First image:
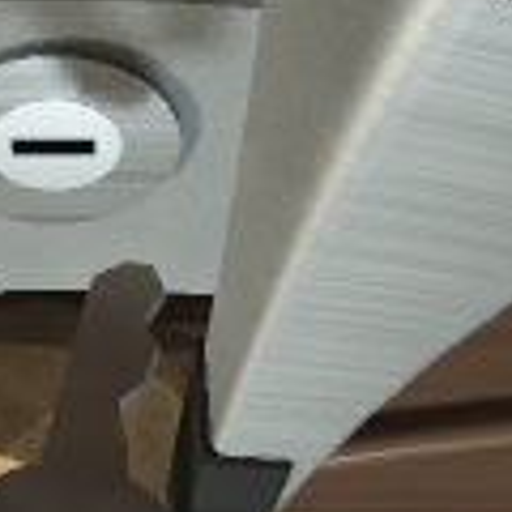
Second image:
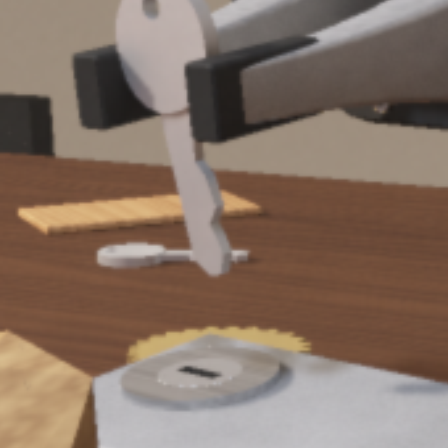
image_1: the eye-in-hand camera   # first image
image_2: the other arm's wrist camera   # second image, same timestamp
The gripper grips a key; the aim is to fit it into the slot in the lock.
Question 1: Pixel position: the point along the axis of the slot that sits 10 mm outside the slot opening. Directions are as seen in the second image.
[193, 314]
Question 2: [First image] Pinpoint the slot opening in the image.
[53, 146]
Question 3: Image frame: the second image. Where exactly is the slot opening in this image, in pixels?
[199, 372]
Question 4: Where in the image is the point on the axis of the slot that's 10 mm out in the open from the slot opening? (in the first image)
[54, 208]
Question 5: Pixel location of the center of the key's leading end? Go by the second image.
[219, 273]
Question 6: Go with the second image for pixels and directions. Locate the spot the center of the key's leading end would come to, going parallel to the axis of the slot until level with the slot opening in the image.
[231, 382]
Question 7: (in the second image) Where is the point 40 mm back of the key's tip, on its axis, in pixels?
[160, 16]
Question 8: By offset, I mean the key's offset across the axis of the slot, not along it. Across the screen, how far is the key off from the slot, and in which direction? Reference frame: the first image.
8.2 mm to the right
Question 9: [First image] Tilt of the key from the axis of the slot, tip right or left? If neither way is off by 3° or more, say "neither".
Right
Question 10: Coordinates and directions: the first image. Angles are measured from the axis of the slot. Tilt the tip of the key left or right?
Left
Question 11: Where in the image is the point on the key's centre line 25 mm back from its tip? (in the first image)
[88, 466]
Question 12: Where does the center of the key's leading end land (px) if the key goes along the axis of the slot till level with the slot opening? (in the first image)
[132, 152]
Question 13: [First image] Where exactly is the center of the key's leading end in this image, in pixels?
[139, 269]
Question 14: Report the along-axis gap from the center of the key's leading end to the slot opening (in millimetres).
18.1 mm
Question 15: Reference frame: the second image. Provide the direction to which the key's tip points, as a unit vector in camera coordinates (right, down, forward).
[0.21, 0.95, 0.24]
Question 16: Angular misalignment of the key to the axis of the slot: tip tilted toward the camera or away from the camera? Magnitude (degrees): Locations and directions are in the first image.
Away, 3°
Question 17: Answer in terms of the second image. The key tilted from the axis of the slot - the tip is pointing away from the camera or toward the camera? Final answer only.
Toward
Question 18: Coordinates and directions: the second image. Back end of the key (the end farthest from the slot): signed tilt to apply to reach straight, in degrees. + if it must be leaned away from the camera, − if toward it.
-11°
